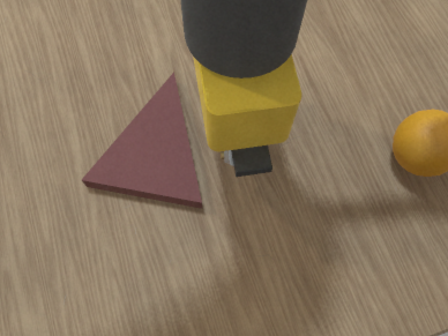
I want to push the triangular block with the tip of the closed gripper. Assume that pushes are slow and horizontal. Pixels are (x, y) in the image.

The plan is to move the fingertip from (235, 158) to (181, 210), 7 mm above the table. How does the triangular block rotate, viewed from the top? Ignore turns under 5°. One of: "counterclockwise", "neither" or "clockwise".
clockwise
